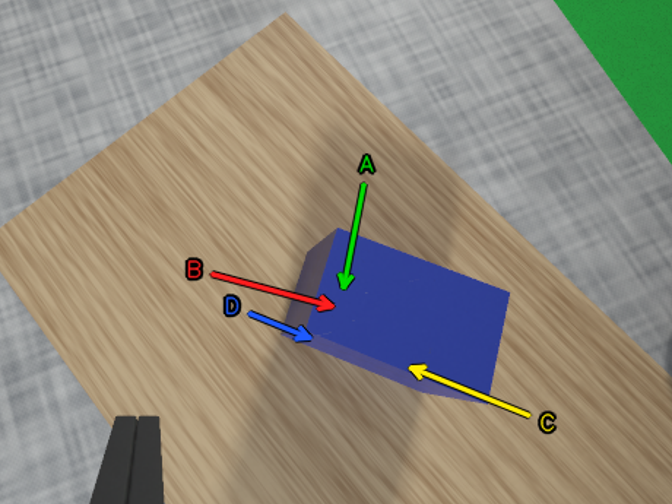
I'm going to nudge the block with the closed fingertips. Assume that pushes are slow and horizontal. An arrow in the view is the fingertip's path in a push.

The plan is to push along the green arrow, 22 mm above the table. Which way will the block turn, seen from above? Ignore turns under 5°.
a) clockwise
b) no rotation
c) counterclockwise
c
